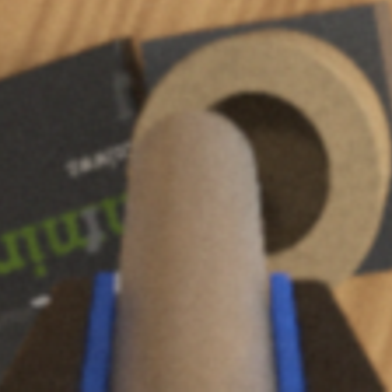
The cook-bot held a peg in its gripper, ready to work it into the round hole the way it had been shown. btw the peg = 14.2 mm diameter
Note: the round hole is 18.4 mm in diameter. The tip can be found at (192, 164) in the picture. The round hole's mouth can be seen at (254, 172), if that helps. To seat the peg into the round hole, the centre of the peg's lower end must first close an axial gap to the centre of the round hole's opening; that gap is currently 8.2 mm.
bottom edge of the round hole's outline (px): (255, 257)
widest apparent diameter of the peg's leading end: 88 px
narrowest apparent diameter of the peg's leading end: 88 px
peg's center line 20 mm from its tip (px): (192, 250)
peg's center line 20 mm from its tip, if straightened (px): (160, 188)
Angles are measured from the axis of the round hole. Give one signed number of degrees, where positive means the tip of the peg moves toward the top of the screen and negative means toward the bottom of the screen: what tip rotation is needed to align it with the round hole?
-17
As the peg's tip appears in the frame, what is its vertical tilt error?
Tip tilted up
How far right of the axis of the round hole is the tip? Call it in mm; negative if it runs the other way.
-6
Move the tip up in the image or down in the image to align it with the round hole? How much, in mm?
2 mm down
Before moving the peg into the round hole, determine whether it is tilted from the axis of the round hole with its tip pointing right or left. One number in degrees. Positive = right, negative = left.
-9
